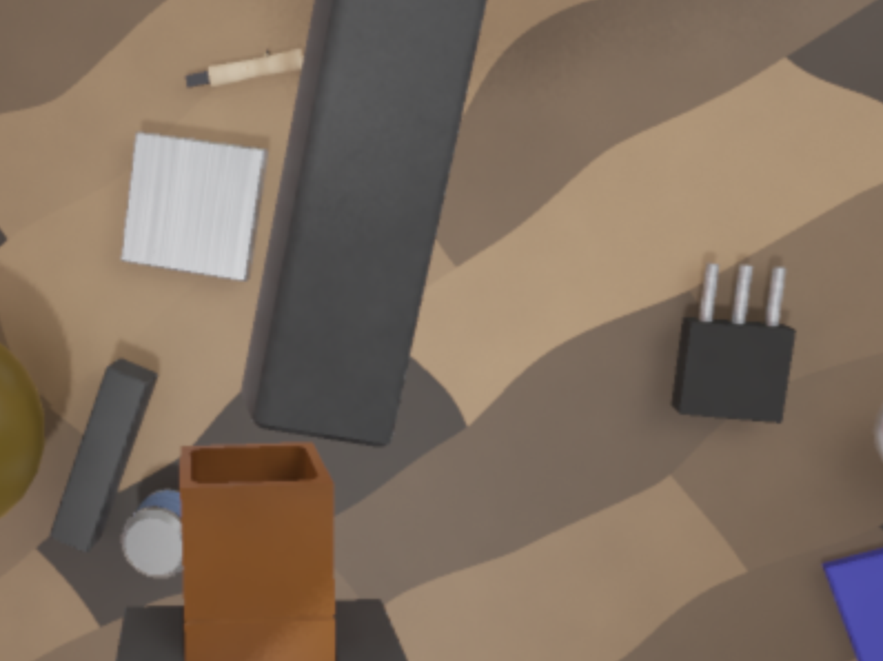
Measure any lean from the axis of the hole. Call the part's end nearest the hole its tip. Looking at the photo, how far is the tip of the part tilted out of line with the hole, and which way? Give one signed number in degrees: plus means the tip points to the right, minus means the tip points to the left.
-11.8°
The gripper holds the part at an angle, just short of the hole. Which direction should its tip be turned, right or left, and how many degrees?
Right, 11.8 degrees
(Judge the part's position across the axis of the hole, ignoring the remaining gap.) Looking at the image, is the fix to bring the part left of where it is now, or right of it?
The fix is to bring it left.
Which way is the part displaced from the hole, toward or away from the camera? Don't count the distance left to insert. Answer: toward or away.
toward
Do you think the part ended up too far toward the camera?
Yes
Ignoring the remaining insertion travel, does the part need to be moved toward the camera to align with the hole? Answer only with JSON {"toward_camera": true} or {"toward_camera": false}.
{"toward_camera": false}
